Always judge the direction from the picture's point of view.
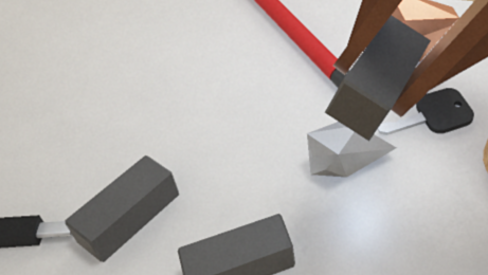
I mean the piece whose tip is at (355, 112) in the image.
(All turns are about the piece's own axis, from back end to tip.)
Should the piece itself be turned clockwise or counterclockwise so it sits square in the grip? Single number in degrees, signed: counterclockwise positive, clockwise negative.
-6
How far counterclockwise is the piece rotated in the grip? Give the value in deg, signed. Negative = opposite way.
6
